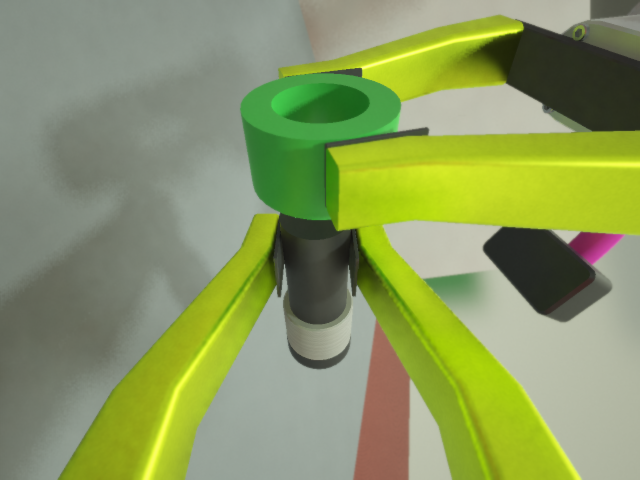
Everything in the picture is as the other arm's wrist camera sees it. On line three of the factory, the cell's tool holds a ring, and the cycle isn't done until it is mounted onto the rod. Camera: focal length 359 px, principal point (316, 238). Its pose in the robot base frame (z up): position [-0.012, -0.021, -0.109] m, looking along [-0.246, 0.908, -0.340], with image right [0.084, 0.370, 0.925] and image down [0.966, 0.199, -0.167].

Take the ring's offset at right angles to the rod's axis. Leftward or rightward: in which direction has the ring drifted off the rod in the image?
Rightward

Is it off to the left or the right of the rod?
right

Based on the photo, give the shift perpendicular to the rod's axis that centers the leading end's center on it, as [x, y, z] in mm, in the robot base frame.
[-0.1, -0.8, -1.9]

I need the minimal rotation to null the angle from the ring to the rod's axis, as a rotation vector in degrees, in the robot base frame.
[0, 0, 0]

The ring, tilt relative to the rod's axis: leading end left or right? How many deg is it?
0°

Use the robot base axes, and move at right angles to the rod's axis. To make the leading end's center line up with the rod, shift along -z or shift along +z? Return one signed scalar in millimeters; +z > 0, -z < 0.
-2
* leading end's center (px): (321, 176)
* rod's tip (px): (315, 215)
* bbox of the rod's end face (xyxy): [279, 193, 351, 240]
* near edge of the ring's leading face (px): (322, 220)
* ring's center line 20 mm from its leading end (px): (320, 108)
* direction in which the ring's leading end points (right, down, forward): [0.02, 0.73, 0.68]
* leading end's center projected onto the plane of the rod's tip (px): (321, 214)
